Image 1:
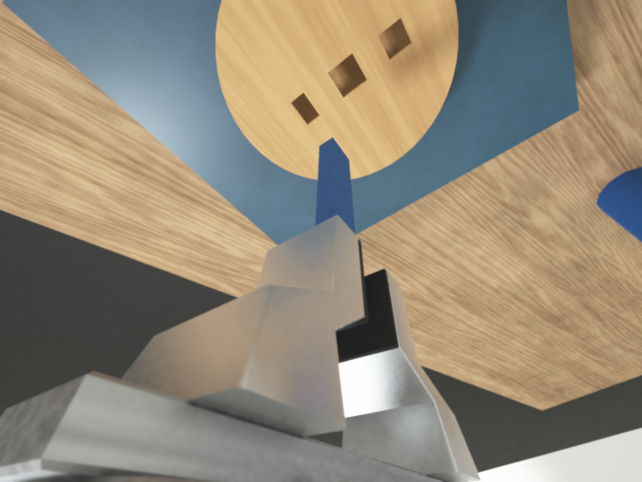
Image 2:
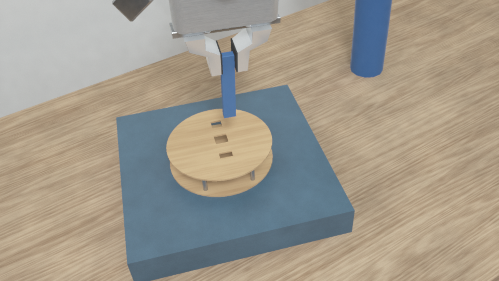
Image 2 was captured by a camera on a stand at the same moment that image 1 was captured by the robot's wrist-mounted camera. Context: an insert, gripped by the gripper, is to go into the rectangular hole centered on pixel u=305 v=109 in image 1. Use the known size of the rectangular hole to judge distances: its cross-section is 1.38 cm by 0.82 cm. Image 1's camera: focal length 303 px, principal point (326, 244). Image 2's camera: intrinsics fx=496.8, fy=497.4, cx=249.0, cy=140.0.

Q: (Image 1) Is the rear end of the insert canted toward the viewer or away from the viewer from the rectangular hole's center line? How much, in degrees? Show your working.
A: If it were straight, the insert would be seen about 25° from end-on
It's seen about 30° from end-on
Its rear end leans 30 - 25 = 5° away from the viewer, so its tip points toward the viewer
Answer: away, 5°
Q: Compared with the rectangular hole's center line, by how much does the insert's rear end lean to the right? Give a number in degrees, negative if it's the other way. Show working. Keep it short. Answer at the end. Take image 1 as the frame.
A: Tip at (334, 152)
30 mm back along its center line: (335, 197)
If it were straight, that would be at (341, 191)
The difference has a component of 6.6 px to the left
At about 2.93 px/mm, that's 6.6 / 2.93 = 2.3 mm
Its rear end leans asin(2.3 / 30) = 4° that way, so its tip points to the right
Answer: -4
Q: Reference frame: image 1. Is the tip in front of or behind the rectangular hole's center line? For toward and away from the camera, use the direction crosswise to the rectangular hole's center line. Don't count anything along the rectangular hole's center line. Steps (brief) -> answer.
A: Image 1: tip at (334, 152), rectangular hole at (305, 109)
Image 2: tip at (229, 115), rectangular hole at (225, 154)
Let g be the gap along the axis, d the offset away from image 1's camera, and s the offset to the right in image 1
s ≈ 11.1 mm
In image 1 it looks 16.1 mm out along the axis: 0.3 g + 0.95 d - 0.1 s = 16.1
In image 2 it looks 38.2 mm out along the axis: 0.73 g - 0.26 d + 0.63 s = 38.2
Solving: g = 44.2 mm, d = 4.1 mm
Answer: behind
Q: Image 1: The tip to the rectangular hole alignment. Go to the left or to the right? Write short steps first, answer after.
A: Tip at (334, 152), rectangular hole at (305, 109)
Gap along the axis ≈ 44.2 mm
Pushed straight in, it lands at (327, 114)
Its miss has a component of 21.5 px to the right
Scale that way ≈ 1.93 px/mm
Offset = 21.5 / 1.93 = 11.1 mm
Answer: left
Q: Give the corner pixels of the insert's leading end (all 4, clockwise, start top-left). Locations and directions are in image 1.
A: (321, 145), (332, 138), (347, 158), (336, 165)
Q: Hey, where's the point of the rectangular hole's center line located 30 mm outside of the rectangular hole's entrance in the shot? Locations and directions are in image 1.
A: (306, 132)
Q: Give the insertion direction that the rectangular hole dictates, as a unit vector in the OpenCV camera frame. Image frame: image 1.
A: [-0.06, -0.67, 0.74]
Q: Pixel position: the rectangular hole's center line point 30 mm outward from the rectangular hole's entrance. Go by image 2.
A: (223, 132)
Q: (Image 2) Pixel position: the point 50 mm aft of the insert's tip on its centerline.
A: (227, 76)
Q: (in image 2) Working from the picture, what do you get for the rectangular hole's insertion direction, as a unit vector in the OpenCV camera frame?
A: [0.05, 0.74, 0.67]
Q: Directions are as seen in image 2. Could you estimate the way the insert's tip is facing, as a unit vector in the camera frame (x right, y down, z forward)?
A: [0.00, 0.68, 0.73]
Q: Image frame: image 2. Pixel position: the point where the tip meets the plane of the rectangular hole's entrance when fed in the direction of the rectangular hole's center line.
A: (232, 148)
